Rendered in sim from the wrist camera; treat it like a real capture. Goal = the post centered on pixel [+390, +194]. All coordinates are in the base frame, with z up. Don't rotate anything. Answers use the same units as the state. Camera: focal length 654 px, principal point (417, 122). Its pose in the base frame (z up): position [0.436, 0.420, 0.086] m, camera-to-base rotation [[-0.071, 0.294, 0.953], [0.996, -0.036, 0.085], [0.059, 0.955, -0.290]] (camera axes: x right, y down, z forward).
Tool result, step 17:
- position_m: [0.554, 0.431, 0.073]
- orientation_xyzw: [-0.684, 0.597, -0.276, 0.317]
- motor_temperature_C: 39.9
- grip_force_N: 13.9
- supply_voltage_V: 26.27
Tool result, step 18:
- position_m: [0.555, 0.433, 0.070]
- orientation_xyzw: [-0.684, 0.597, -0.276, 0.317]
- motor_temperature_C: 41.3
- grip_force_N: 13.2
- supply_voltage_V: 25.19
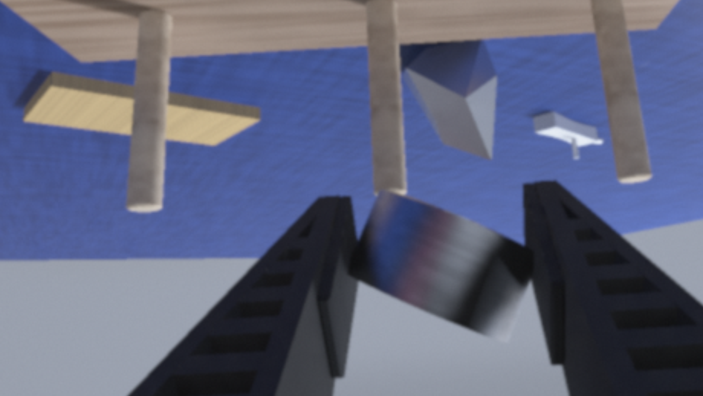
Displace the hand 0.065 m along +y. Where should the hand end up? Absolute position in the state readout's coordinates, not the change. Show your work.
Now at [0.555, 0.433, 0.070]
Move by [0.000, 0.065, 0.000]
x: 0.555 + 0.000 = 0.555
y: 0.433 + 0.065 = 0.498
z: 0.070 + 0.000 = 0.070
Answer: [0.555, 0.498, 0.070]

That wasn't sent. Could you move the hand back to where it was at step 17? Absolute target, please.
[0.554, 0.431, 0.073]

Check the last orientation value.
[-0.684, 0.597, -0.276, 0.317]
